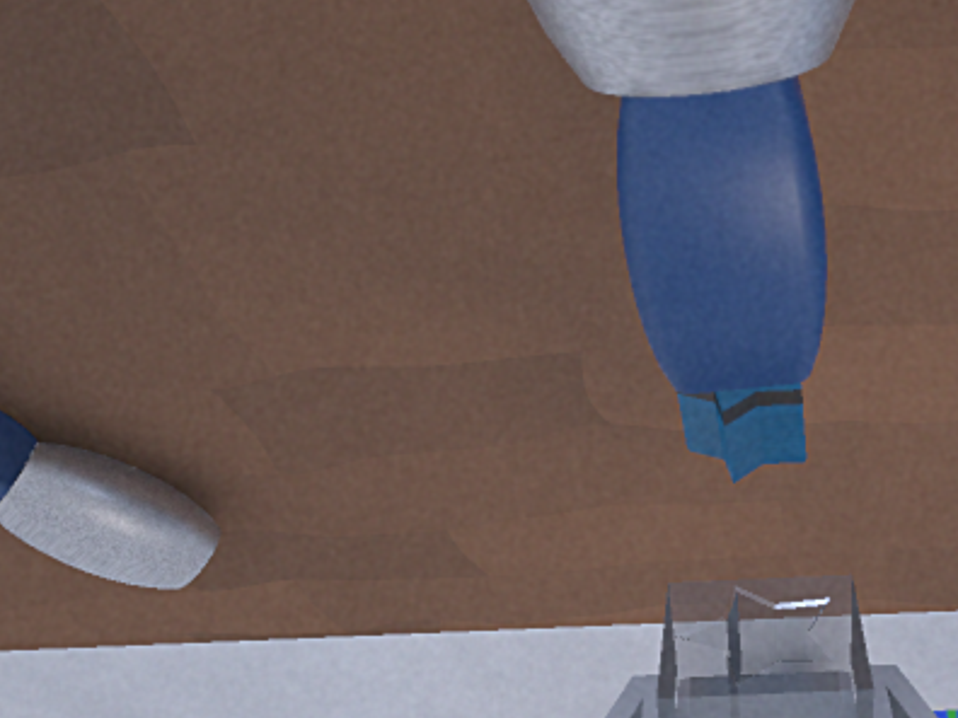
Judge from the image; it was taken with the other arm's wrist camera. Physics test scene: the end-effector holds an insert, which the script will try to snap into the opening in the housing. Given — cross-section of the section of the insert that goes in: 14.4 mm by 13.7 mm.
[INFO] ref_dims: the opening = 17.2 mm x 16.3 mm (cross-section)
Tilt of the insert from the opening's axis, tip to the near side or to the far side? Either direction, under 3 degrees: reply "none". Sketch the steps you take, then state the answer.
If it were straight, the insert would be seen about 64° from end-on
It's seen about 54° from end-on
Its back end leans 64 - 54 = 10° to the near side, so its tip points to the far side
Answer: far side
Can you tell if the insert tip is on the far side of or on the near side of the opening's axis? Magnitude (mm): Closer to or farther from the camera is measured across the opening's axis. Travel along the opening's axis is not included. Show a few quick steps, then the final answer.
Tip at (752, 445), opening at (762, 631)
Gap along the axis ≈ 15.1 mm
Pushed straight in, it lands at (756, 554)
Its miss has a component of 76.5 px to the far side
Scale that way ≈ 4.77 px/mm
Offset = 76.5 / 4.77 = 16.0 mm
Answer: far side, 16.0 mm
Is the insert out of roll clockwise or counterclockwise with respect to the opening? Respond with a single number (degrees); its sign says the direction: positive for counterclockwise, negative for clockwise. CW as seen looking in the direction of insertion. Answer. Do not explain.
0
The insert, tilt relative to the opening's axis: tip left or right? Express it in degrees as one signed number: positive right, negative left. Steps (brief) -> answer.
Tip at (752, 445)
30 mm back along its center line: (721, 189)
If it were straight, that would be at (739, 171)
The difference has a component of 18.5 px left
At about 10.29 px/mm, that's 18.5 / 10.29 = 1.8 mm
Its back end leans asin(1.8 / 30) = 3° that way, so its tip points right
Answer: 3
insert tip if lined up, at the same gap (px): (757, 513)
